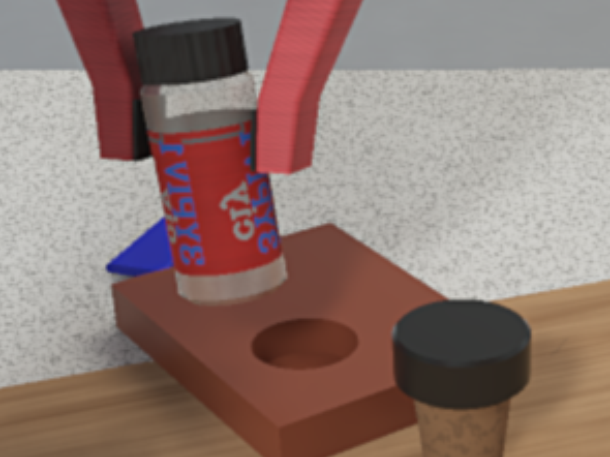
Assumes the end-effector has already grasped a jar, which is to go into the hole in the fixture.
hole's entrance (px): (304, 343)
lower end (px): (234, 290)
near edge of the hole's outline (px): (308, 369)
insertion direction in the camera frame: [-0.03, 0.87, 0.50]
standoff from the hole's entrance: 23 mm
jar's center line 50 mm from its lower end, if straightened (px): (217, 108)
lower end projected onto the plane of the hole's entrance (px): (241, 368)
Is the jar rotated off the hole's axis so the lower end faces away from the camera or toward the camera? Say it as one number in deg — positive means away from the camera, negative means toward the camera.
-10.6
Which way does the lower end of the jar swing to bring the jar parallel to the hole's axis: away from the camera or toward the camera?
away
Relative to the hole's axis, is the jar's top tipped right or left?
left
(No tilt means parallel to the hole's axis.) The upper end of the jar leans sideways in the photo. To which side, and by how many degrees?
Left, 4.8°
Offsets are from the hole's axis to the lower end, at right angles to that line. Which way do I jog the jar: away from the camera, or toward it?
away
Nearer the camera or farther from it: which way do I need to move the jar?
Farther from it.
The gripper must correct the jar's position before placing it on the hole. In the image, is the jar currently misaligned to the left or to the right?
To the left
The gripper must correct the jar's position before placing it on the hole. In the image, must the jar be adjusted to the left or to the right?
To the right
